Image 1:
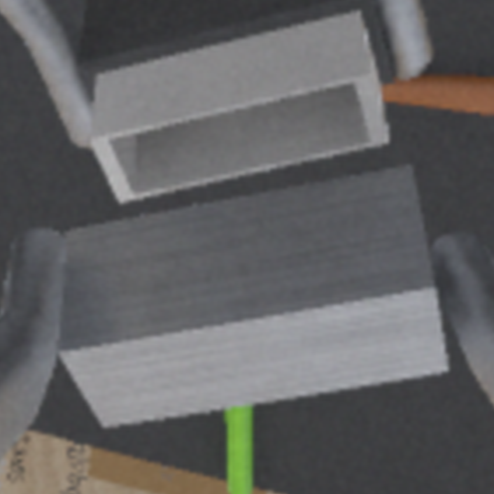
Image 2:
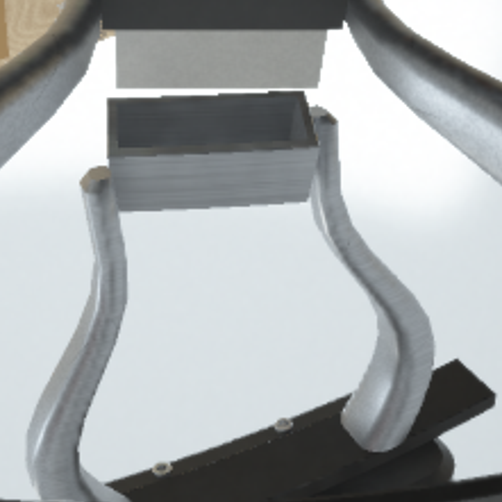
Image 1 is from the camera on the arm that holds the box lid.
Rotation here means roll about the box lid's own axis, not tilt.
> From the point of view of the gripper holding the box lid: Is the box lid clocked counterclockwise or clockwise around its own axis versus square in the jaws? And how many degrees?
17 degrees counterclockwise
